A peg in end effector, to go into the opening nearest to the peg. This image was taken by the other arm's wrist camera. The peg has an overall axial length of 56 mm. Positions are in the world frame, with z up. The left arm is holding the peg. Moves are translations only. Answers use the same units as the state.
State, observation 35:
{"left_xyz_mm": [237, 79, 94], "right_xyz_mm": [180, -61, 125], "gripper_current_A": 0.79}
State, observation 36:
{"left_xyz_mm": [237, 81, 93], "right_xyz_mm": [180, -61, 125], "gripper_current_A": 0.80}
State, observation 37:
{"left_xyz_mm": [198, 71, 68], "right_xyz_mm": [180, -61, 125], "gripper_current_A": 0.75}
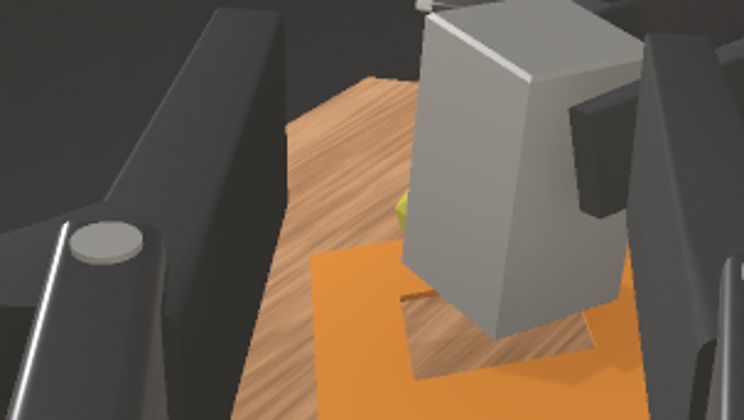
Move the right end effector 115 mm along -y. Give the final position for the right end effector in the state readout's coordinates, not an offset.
[180, -176, 125]
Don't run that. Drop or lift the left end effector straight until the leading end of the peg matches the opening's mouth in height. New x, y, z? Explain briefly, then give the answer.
Now at [198, 71, 68]
Move by [0, 0, -7]
x: 198 + 0 = 198
y: 71 + 0 = 71
z: 68 - 7 = 61
=> [198, 71, 61]
